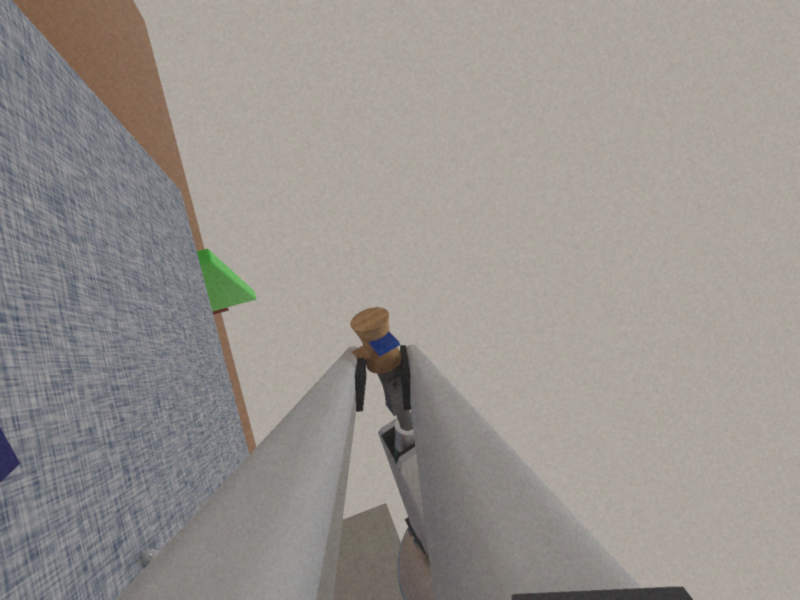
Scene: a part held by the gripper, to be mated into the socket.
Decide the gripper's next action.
Swing the part's tail end 16° right, pivoting on its tip. Move the part 9 mm to the far side. Then slide it straight in.
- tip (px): x=407, y=424
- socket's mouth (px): x=407, y=424
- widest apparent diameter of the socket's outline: 15 px
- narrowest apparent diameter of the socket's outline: 12 px
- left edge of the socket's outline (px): x=399, y=424
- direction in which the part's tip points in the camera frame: [0.25, 0.83, 0.51]
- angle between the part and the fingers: 73°
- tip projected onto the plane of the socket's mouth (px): x=406, y=443
